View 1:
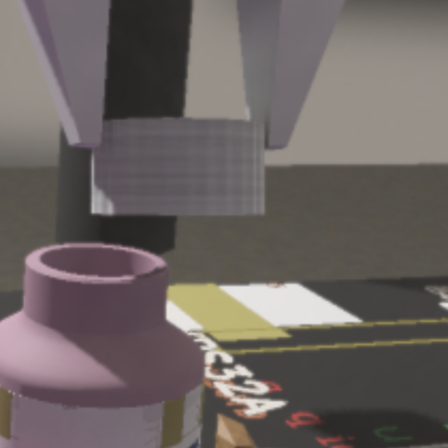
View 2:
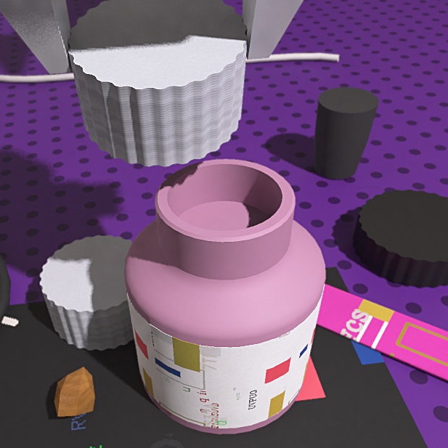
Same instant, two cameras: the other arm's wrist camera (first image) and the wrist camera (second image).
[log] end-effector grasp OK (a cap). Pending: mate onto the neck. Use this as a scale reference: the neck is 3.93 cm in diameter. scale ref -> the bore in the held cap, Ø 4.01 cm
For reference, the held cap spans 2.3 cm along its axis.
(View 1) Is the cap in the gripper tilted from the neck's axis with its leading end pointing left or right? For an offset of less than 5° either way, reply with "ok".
ok
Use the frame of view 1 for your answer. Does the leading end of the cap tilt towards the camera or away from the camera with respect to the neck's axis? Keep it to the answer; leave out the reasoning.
towards
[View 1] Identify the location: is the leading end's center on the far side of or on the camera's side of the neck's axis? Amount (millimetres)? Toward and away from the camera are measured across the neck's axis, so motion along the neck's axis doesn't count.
12.6 mm to the camera's side
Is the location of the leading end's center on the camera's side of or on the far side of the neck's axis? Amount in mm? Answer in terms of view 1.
12.6 mm to the camera's side
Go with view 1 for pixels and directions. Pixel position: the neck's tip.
(97, 260)
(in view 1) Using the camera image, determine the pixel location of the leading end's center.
(177, 213)
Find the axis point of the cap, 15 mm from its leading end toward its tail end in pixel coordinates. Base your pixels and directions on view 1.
(177, 155)
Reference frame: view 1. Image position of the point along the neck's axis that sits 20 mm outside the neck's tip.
(102, 189)
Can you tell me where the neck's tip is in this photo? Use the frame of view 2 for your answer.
(224, 194)
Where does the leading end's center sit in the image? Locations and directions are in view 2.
(162, 111)
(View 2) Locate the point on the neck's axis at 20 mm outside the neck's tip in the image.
(225, 129)
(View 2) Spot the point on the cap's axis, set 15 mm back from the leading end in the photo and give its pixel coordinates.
(158, 63)
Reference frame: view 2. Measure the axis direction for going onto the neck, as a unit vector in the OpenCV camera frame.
[0.07, 0.71, 0.70]
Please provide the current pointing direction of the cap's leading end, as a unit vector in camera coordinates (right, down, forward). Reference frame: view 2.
[0.05, 0.56, 0.83]
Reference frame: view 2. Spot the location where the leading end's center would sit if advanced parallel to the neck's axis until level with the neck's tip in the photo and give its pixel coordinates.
(166, 164)
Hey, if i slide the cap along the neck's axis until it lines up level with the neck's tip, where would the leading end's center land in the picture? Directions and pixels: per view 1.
(172, 278)
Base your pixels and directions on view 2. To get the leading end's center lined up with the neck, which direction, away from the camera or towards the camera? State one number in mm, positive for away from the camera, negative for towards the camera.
-17.0
